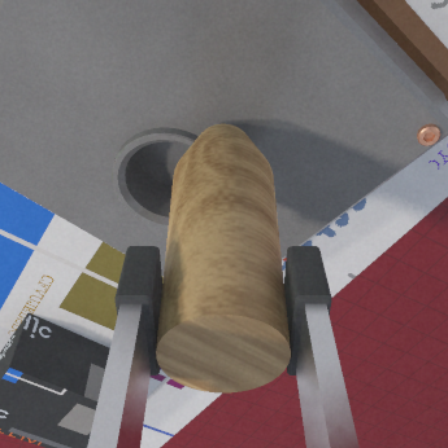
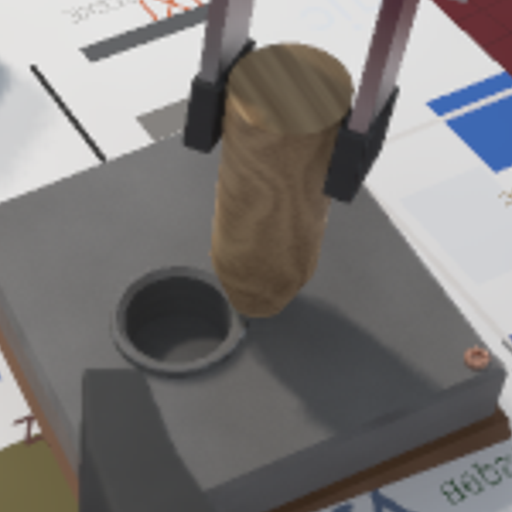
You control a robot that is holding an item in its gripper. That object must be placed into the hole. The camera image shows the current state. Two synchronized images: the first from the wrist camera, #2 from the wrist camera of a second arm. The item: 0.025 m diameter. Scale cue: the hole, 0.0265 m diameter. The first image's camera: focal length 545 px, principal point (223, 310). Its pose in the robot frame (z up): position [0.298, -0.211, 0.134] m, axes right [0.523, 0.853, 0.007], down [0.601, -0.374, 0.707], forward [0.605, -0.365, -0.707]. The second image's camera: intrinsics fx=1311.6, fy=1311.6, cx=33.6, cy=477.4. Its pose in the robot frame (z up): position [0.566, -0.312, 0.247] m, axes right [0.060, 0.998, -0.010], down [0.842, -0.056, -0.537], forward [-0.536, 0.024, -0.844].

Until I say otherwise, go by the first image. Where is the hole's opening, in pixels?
(170, 186)

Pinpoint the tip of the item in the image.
(223, 148)

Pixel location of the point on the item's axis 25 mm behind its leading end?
(223, 208)

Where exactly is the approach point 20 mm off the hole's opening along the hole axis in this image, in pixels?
(160, 232)

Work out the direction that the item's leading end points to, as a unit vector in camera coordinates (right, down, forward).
[0.00, -0.76, 0.65]

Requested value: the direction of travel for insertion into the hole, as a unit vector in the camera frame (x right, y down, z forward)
[0.06, -0.76, 0.65]

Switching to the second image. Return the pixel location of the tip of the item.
(258, 293)

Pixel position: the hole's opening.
(177, 314)

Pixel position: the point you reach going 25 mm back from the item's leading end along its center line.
(268, 227)

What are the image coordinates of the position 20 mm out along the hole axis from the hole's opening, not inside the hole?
(176, 262)

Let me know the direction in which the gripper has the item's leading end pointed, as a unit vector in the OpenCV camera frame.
[0.05, 0.48, 0.88]

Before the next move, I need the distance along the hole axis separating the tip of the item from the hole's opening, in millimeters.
0.6

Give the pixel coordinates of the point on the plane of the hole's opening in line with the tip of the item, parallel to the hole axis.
(257, 294)

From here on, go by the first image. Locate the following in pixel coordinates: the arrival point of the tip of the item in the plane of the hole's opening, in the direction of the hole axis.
(223, 147)

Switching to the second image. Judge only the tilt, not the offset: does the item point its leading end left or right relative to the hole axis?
Left

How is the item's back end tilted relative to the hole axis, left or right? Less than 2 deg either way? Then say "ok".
Right

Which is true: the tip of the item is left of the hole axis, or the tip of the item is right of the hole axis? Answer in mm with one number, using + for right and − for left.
+19.3

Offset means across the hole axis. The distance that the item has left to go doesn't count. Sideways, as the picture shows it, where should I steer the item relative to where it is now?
Further left

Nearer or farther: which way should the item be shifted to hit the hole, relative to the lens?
Nearer

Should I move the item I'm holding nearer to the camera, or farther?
I should move it nearer.

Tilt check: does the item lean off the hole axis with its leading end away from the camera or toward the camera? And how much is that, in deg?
1 deg away
